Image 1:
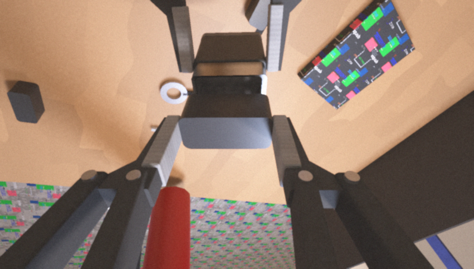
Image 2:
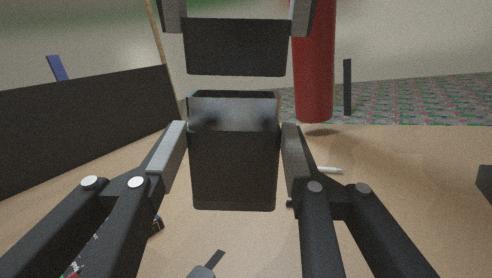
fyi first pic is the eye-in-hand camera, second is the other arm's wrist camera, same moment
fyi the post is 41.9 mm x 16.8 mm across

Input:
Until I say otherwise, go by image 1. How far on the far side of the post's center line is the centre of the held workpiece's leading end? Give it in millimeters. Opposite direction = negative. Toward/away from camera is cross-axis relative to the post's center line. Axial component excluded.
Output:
+8
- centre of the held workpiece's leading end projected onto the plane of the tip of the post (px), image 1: (228, 99)
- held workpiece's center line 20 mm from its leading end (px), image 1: (226, 131)
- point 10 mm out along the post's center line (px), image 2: (234, 71)
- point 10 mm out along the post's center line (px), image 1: (228, 98)
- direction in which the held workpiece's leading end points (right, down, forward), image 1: [0.01, -0.64, 0.77]
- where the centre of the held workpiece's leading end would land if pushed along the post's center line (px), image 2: (237, 90)
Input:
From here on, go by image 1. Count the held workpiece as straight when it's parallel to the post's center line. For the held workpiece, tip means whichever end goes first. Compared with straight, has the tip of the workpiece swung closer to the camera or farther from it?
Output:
farther
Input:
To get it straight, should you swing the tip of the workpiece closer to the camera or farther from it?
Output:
closer
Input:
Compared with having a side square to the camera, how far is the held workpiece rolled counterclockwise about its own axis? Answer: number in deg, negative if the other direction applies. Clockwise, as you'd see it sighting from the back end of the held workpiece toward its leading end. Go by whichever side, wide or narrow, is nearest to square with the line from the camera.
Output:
+6
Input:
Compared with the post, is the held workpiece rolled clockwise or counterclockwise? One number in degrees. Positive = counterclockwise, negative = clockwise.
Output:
0
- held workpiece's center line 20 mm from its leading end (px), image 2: (236, 24)
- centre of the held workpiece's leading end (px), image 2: (237, 71)
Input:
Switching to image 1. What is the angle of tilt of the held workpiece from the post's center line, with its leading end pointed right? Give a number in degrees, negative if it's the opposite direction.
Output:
+1
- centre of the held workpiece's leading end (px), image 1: (228, 109)
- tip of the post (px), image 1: (229, 88)
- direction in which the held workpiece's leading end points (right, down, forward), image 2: [-0.02, 0.88, 0.48]
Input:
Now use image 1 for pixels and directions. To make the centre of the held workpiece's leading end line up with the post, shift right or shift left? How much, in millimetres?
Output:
0 mm
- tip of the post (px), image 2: (234, 93)
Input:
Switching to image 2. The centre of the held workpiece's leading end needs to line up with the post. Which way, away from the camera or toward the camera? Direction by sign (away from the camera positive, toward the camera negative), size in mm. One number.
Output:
-8
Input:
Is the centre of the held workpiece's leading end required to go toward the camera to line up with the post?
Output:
yes
